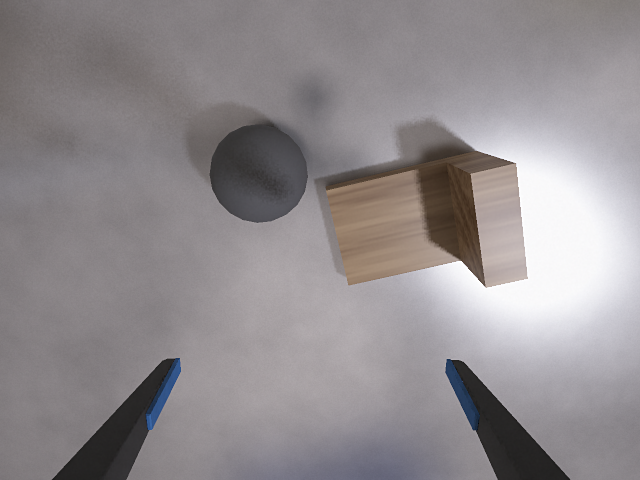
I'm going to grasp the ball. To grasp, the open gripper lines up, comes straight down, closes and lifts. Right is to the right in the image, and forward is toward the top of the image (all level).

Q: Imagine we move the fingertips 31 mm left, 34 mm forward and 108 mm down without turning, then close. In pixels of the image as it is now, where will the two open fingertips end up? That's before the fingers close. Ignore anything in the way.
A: [173, 181] and [328, 182]

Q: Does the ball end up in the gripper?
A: Yes

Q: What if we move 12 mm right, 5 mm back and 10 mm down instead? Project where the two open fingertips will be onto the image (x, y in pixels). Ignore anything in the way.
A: [228, 359] and [471, 360]

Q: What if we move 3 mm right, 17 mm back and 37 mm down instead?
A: [220, 347] and [421, 348]

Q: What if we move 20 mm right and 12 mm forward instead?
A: [247, 327] and [518, 329]

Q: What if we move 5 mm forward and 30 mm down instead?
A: [204, 303] and [422, 305]
